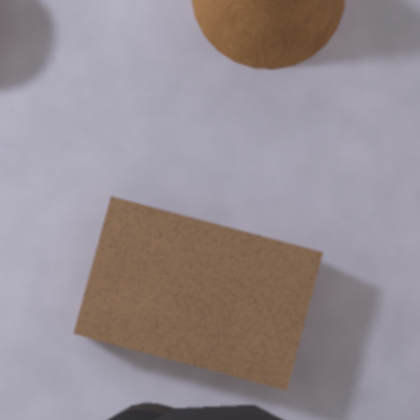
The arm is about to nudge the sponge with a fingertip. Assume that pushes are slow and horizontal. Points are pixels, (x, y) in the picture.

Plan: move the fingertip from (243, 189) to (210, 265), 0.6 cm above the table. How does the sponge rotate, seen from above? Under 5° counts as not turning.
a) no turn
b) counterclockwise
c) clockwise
a
